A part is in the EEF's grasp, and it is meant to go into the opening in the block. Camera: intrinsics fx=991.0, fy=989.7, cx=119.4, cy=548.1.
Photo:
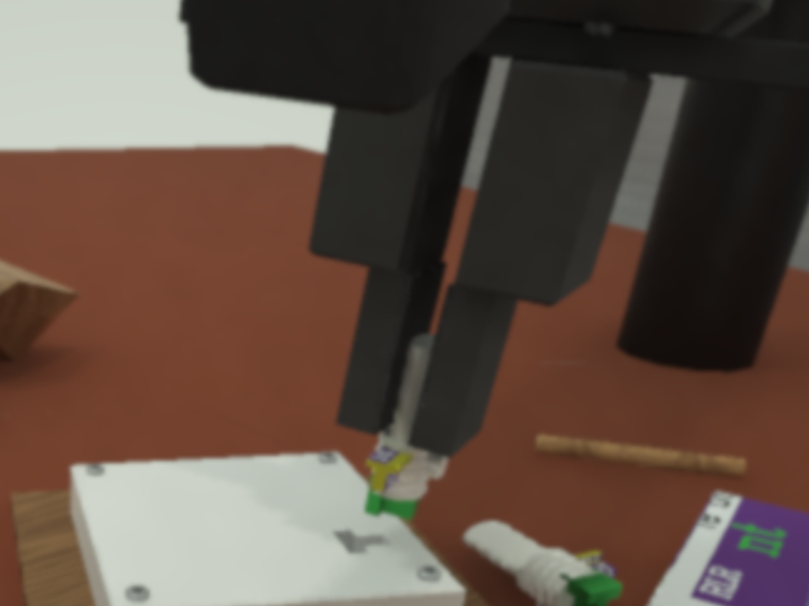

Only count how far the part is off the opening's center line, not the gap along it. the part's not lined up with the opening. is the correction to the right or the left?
to the left

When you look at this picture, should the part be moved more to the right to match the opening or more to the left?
left

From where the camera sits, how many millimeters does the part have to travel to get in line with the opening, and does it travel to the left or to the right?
4.9 mm, to the left

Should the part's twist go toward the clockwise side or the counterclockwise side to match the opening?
counterclockwise

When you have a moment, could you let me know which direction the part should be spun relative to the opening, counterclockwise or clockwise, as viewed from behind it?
Counterclockwise

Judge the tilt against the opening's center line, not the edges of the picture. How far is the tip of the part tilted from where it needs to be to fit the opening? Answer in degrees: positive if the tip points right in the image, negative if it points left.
-3°
